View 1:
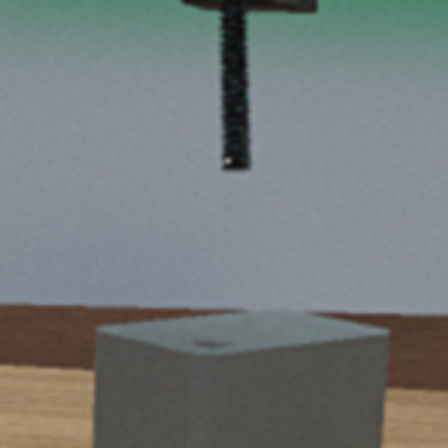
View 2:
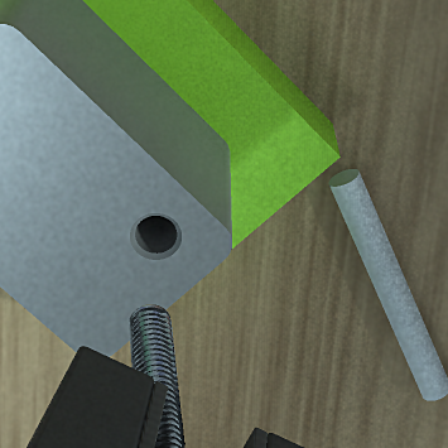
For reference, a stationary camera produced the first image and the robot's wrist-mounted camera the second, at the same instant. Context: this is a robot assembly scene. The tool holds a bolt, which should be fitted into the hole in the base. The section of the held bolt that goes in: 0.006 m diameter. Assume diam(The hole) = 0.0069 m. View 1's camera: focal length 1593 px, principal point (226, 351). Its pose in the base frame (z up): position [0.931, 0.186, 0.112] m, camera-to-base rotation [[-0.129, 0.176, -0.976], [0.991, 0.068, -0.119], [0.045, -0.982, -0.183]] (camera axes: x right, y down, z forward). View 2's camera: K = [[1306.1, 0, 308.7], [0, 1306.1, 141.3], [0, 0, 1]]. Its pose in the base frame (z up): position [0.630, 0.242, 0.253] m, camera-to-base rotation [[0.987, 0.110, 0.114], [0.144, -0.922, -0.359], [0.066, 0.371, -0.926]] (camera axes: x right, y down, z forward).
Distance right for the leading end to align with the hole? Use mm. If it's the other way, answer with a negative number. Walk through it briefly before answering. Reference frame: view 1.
Leading end at (236, 169), hole at (211, 343)
Gap along the axis ≈ 33.6 mm
Pushed straight in, it lands at (228, 344)
Its miss has a component of 16.8 px right
Scale that way ≈ 5.2 px/mm
Offset = 16.8 / 5.2 = 3.2 mm
=> -3.2
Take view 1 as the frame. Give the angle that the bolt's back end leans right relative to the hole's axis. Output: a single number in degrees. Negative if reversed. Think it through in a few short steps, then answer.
Leading end at (236, 169)
30 mm back along its center line: (233, 8)
If it were straight, that would be at (244, 8)
The difference has a component of 11.4 px left
At about 5.43 px/mm, that's 11.4 / 5.43 = 2.1 mm
Its back end leans asin(2.1 / 30) = 4° that way, so its leading end points right
=> -4
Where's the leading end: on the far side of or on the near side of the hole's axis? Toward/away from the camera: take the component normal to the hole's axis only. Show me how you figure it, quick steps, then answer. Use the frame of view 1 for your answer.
View 1: leading end at (236, 169), hole at (211, 343)
View 2: leading end at (150, 321), hole at (155, 236)
Let g be the gap along the axis, d the offset away from view 1's camera, and s the offset to the right in view 1
s ≈ 3.2 mm
In view 1 it looks 33.0 mm out along the axis: 0.98 g + 0.18 d = 33.0
In view 2 it looks 0.3 mm across the axis (right is positive): -0.99 d - 0.11 s = 0.3
Solving: g = 33.8 mm, d = -0.7 mm
=> near side
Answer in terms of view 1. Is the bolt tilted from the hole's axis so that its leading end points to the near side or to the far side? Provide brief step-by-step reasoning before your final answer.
If it were straight, the bolt would be seen about 86° from end-on
It's seen about 81° from end-on
Its back end leans 86 - 81 = 5° to the near side, so its leading end points to the far side
=> far side
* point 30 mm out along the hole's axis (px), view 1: (218, 188)
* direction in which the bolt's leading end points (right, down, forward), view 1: [0.03, 0.96, 0.27]
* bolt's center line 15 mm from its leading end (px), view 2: (155, 385)
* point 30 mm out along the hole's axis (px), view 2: (147, 328)
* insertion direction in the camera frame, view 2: [-0.07, -0.37, 0.93]
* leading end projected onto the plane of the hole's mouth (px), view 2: (159, 218)
